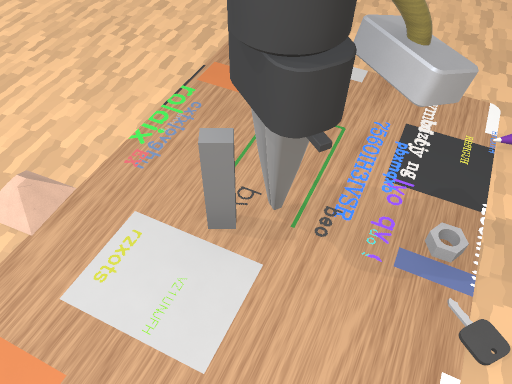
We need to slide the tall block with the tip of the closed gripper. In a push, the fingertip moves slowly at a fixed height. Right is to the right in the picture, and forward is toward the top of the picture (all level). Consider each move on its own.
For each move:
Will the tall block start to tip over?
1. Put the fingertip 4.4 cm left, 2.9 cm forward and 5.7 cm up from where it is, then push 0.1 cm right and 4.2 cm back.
Yes
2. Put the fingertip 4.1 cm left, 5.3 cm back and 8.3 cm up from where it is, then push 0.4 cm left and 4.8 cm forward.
Yes
